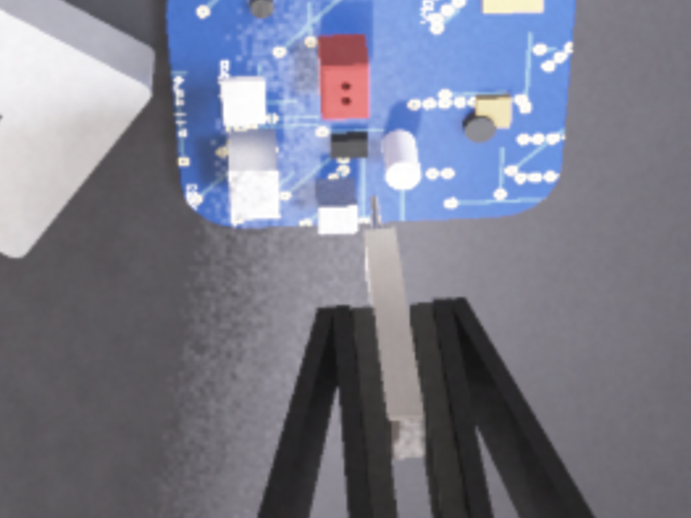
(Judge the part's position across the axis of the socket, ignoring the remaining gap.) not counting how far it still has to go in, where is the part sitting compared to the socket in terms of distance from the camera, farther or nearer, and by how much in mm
nearer, 1.6 mm
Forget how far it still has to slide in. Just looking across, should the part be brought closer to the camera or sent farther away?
farther away
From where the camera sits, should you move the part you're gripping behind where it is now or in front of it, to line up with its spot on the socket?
Behind
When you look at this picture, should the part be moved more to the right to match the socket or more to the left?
left
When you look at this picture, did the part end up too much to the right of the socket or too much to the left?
right
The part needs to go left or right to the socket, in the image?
Left
